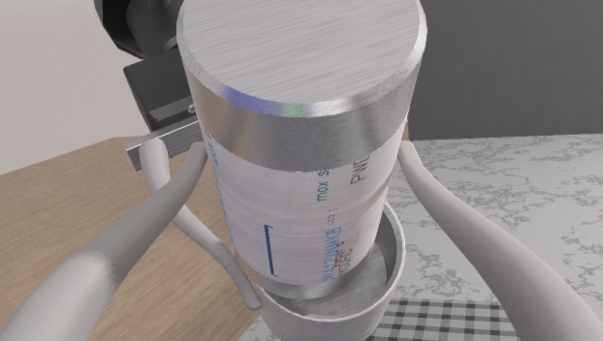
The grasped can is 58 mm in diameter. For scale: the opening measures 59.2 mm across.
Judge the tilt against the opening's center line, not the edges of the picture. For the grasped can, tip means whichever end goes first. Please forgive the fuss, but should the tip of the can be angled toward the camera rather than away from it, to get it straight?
No
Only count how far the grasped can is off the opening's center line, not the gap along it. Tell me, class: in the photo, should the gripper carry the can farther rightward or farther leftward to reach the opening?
It should carry it farther rightward.
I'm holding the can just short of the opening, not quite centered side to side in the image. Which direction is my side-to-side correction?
Rightward.
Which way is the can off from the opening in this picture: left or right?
left
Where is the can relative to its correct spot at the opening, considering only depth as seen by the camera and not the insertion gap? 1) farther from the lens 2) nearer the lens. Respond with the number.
1
